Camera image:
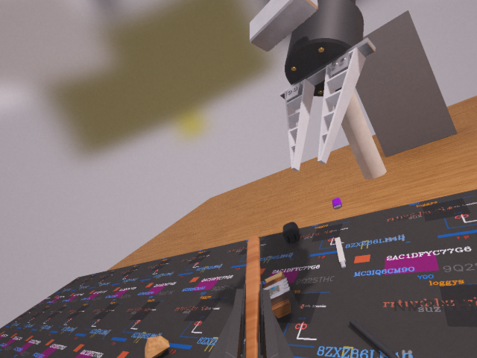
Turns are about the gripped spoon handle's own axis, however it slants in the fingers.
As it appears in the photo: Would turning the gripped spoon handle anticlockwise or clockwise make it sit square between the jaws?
clockwise
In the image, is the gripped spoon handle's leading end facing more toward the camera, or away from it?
away
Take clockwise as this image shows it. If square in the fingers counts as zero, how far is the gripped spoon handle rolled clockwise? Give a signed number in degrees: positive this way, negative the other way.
-28
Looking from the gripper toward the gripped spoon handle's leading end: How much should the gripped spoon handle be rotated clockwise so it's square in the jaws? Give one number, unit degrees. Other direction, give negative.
+28
